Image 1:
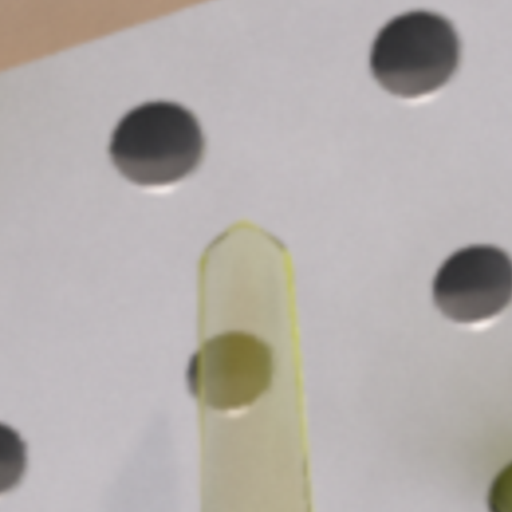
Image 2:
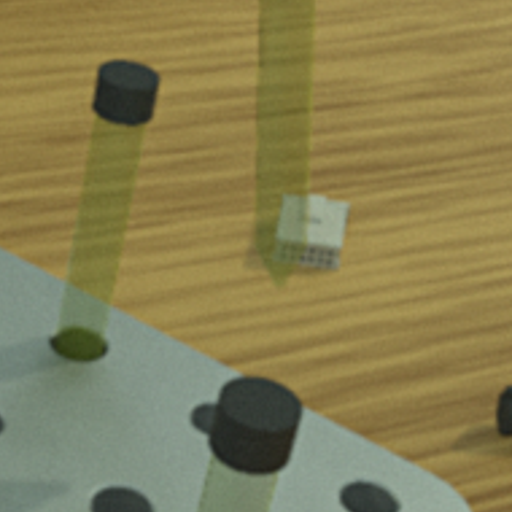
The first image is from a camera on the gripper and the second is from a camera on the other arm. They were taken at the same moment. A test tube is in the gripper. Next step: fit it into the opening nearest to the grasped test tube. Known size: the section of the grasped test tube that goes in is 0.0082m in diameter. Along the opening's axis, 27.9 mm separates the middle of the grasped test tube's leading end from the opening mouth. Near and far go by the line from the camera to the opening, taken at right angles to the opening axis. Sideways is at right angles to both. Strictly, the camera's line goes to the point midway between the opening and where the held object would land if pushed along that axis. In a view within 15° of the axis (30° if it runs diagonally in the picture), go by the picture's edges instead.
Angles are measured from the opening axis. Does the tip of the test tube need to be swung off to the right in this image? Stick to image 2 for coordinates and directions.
No.
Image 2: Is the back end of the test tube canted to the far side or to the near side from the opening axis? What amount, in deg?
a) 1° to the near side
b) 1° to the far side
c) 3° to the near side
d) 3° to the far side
d
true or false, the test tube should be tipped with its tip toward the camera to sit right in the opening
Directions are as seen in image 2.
false
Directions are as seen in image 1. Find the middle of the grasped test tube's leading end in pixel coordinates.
[243, 228]
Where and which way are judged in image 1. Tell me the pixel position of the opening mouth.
[157, 146]
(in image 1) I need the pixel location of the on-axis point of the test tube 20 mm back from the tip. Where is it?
[249, 348]
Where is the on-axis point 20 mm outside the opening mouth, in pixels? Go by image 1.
[194, 226]
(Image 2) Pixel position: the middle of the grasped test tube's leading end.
[279, 284]
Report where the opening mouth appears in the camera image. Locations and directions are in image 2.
[218, 418]
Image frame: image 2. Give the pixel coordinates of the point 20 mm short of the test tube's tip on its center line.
[282, 167]
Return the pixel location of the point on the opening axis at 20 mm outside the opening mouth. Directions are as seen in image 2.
[242, 319]
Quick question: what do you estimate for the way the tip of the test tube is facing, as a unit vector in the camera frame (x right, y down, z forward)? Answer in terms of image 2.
[-0.02, 0.91, 0.41]
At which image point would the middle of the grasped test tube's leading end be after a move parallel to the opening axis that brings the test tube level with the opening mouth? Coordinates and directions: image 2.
[244, 422]
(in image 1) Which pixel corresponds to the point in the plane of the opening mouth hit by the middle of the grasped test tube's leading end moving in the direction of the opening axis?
[186, 116]
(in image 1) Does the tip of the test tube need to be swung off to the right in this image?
No.
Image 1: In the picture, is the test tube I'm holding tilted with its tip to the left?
No
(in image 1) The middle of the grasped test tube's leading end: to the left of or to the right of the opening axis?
right
